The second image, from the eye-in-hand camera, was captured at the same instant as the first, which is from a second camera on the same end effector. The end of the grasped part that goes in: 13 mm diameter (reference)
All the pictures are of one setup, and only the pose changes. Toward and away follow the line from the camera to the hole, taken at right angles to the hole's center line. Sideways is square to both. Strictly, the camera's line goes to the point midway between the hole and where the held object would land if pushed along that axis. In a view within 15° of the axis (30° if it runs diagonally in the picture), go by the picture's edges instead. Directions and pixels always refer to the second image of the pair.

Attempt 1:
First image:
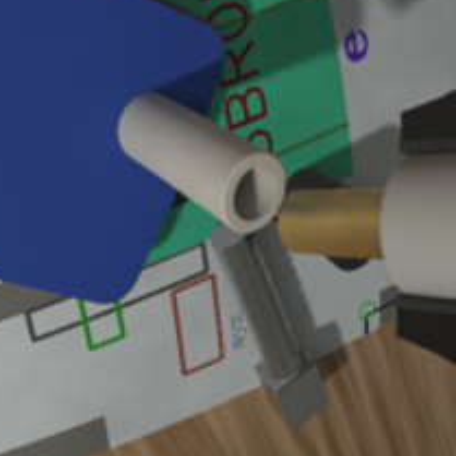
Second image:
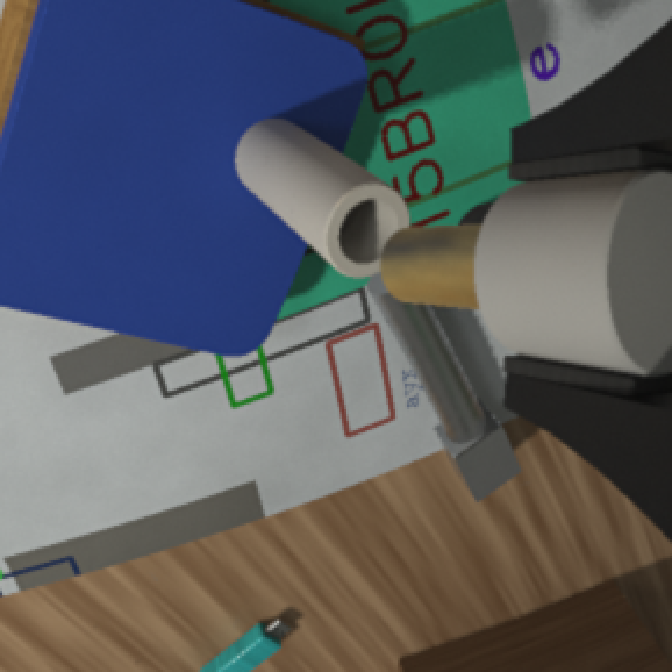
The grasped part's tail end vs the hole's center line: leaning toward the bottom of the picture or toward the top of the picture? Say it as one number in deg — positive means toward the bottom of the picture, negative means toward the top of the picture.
-20

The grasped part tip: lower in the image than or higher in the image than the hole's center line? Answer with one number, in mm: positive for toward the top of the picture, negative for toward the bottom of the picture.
0.1

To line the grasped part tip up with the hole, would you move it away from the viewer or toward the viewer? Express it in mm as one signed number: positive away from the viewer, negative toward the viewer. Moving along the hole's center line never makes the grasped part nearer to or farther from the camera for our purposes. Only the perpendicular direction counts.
0.0
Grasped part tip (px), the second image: x=410, y=264

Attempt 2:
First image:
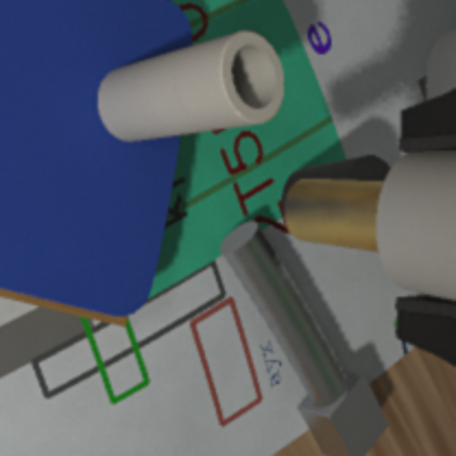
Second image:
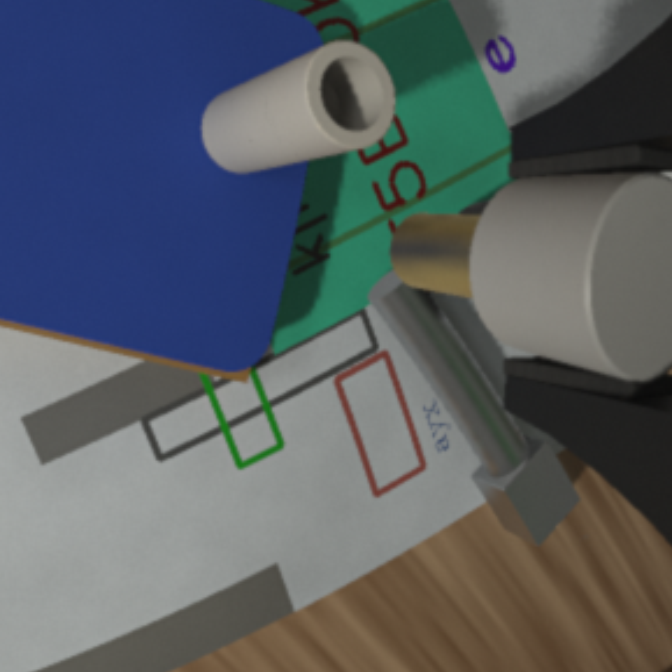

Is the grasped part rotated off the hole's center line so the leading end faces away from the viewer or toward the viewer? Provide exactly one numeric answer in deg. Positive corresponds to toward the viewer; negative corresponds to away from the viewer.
-5

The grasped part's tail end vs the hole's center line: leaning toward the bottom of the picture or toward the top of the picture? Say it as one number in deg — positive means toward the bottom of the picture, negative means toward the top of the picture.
2

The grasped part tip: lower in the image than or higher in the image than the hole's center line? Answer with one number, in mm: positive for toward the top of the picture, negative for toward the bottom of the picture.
-28.6

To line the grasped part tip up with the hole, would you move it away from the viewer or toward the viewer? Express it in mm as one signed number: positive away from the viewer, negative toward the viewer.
-7.5
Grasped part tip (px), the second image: x=420, y=250
